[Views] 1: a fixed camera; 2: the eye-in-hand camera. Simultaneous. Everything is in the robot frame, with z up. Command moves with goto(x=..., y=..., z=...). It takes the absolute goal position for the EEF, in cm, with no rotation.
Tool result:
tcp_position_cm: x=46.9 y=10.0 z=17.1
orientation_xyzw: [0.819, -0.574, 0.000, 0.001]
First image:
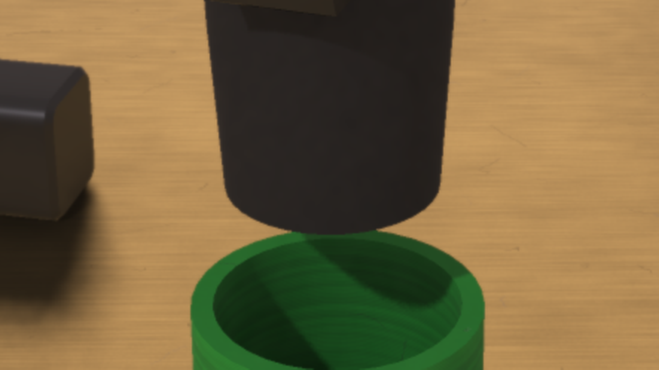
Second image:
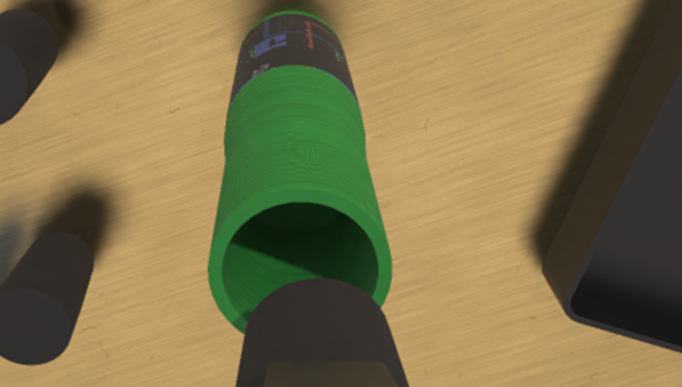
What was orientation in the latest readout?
[0.819, -0.574, 0.000, 0.001]
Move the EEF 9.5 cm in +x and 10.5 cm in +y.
goto(x=56.4, y=20.5, z=17.1)
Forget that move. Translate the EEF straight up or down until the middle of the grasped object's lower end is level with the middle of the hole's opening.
goto(x=46.9, y=10.0, z=15.9)
